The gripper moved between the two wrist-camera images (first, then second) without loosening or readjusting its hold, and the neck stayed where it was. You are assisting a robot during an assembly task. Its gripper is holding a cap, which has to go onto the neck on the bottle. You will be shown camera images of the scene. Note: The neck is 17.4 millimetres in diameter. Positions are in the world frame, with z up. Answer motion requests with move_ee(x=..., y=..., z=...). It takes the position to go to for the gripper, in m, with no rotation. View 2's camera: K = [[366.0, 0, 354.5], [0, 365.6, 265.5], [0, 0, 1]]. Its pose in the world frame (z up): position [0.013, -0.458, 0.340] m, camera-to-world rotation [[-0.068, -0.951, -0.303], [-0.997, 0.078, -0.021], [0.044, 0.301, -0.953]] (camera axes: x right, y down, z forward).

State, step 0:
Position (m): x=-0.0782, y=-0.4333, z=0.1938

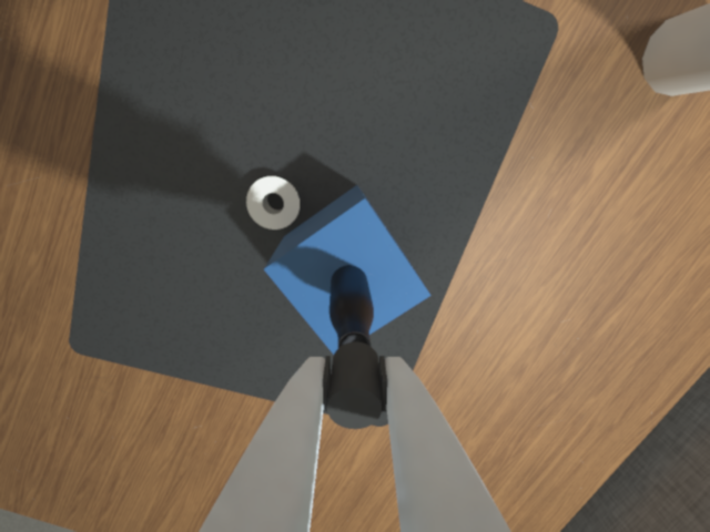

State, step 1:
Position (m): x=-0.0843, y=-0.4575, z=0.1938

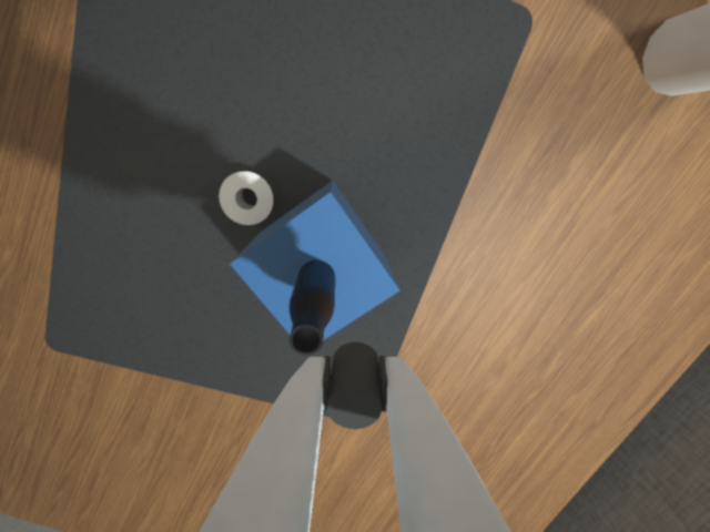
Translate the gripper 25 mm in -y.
move_ee(x=-0.0843, y=-0.4825, z=0.1938)
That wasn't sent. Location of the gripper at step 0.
x=-0.0782, y=-0.4333, z=0.1938
